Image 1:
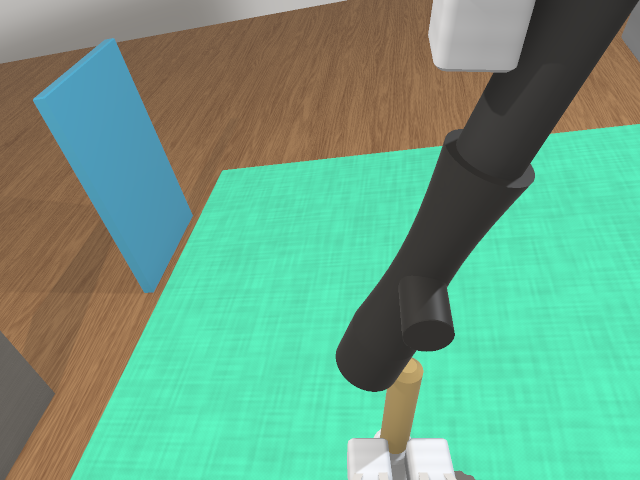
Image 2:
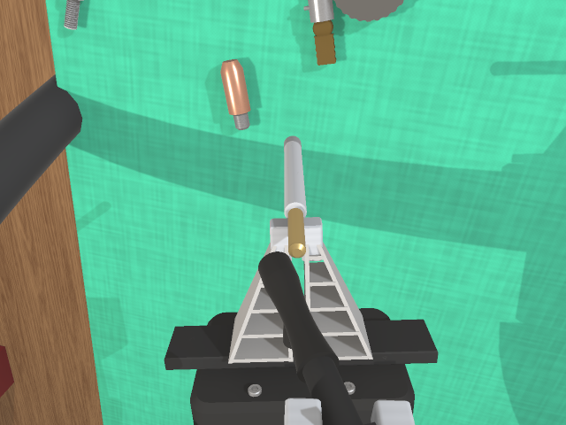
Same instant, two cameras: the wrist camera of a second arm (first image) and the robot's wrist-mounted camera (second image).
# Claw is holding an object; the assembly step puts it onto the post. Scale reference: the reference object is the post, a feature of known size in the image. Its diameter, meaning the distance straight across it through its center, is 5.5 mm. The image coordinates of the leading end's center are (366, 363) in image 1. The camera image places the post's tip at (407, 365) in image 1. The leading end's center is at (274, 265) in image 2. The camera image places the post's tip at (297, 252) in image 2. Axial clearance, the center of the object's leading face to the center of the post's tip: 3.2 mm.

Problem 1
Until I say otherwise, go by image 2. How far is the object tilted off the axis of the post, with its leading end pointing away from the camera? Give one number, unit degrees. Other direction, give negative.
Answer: -2

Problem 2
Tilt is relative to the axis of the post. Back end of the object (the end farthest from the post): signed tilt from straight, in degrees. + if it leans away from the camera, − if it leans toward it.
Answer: 2°

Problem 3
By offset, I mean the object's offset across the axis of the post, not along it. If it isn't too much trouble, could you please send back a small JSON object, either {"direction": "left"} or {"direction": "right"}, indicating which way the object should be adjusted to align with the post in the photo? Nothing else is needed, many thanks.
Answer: {"direction": "right"}

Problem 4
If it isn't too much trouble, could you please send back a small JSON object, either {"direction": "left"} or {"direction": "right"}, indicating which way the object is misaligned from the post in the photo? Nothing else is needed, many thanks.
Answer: {"direction": "left"}

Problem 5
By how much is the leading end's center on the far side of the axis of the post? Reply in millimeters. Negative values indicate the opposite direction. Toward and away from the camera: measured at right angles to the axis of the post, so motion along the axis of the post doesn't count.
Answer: 2.2

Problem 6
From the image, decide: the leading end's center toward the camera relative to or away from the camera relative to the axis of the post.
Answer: away
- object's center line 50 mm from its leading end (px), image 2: (332, 400)
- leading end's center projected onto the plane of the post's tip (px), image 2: (274, 258)
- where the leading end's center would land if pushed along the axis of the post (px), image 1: (365, 375)

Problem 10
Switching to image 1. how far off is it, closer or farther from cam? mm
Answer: closer, 3.5 mm
